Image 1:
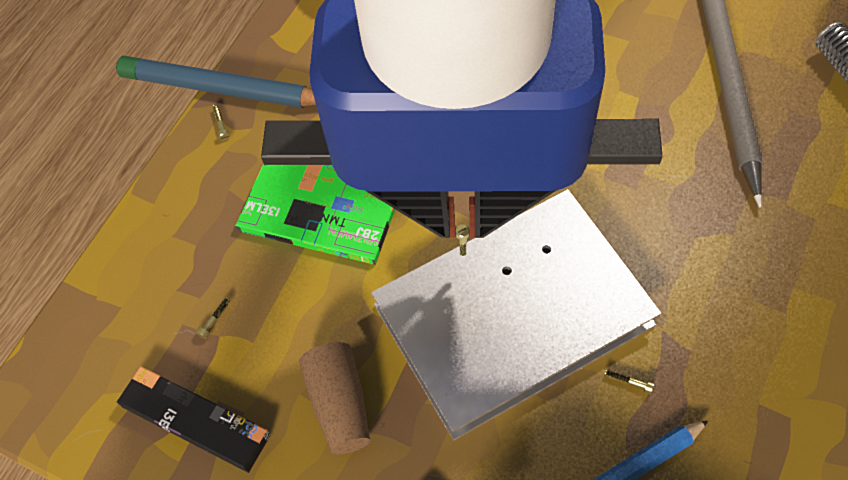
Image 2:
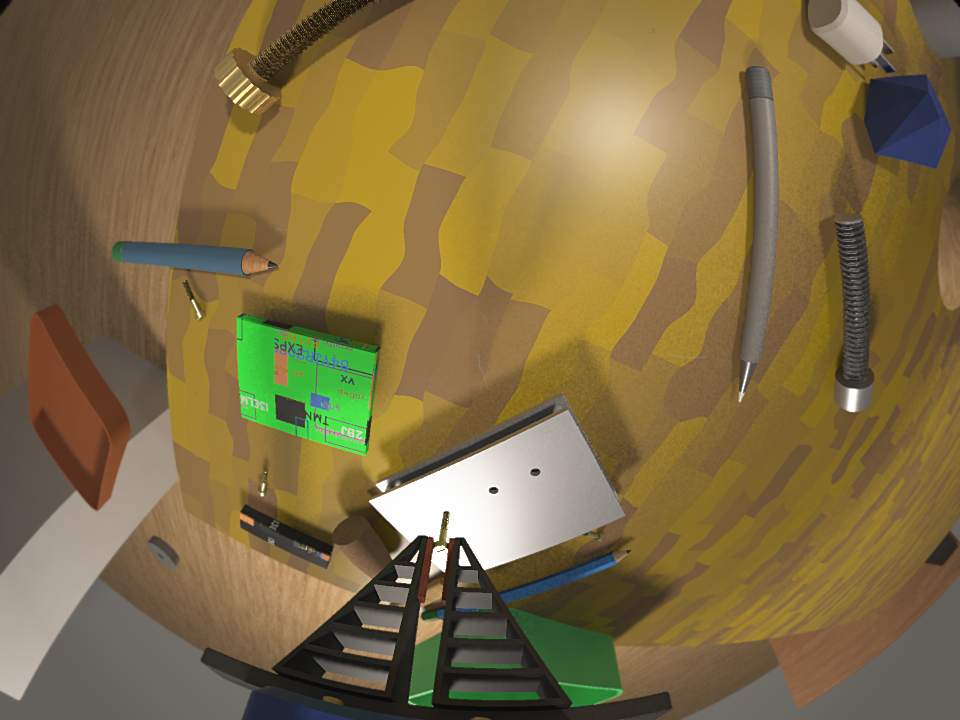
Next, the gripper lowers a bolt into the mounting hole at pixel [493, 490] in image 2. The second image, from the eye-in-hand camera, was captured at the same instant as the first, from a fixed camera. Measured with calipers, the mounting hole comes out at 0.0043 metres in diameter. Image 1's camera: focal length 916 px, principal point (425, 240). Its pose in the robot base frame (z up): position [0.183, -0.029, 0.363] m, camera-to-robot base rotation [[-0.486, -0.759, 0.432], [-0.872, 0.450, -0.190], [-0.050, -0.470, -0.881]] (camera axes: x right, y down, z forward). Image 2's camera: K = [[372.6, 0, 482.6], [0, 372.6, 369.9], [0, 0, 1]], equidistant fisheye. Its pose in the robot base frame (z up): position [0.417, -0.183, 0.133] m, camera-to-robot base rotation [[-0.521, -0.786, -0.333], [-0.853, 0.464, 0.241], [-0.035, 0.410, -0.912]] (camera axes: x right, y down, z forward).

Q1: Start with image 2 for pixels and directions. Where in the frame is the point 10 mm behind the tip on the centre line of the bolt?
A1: (443, 531)
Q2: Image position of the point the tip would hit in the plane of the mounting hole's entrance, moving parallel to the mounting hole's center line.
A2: (450, 488)
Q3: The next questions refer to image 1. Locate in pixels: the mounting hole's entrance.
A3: (506, 270)
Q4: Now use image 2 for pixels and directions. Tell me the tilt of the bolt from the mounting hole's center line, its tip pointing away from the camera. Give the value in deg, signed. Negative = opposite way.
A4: 0
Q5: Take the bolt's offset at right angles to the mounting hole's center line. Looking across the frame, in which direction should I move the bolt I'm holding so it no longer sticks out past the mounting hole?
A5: To the right.
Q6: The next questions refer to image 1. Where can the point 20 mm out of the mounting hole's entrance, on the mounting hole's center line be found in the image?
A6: (508, 248)
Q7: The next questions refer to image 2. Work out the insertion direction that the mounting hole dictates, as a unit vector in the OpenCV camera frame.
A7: [0.03, -0.41, 0.91]
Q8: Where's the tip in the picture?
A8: (446, 512)
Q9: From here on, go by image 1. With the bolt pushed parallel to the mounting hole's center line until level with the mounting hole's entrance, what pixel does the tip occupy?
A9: (463, 268)
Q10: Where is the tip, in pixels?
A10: (463, 253)
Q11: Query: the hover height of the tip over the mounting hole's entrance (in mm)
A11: 14.7
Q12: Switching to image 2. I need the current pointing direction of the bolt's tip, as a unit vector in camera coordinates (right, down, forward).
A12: [0.03, -0.41, 0.91]
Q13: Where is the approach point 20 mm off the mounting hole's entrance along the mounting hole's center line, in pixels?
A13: (492, 525)
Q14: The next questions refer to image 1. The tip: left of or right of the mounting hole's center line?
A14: Left
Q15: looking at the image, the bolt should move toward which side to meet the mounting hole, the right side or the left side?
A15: the right side
